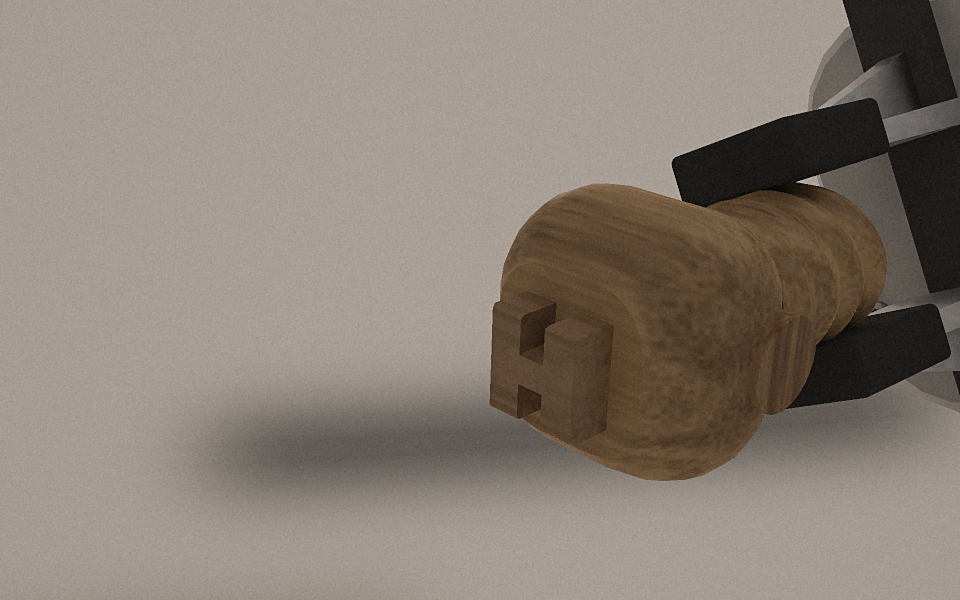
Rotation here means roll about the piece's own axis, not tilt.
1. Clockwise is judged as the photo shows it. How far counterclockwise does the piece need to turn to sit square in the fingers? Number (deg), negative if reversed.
+29

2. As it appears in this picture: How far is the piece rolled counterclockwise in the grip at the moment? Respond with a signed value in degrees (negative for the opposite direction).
-29

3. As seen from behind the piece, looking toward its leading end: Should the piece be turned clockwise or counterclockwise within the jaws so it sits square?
Clockwise
